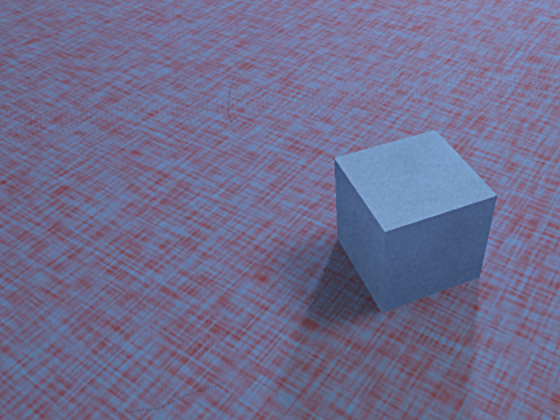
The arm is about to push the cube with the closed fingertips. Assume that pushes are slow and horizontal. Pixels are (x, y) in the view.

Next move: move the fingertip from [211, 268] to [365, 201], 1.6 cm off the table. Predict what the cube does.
It slides, and turns clockwise by about 35° (seen from above).
